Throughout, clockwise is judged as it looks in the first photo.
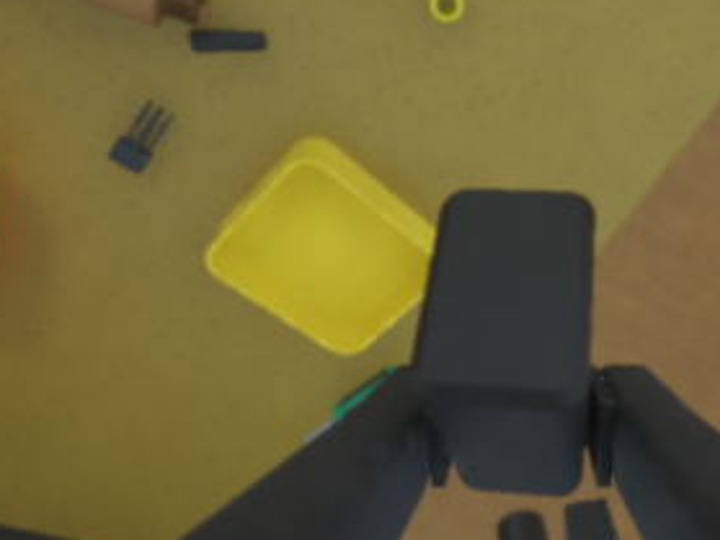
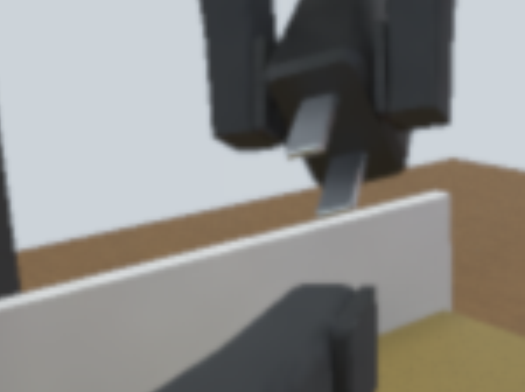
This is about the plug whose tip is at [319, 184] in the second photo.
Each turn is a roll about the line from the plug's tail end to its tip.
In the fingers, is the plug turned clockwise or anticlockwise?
clockwise
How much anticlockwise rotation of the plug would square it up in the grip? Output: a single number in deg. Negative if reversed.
5.2
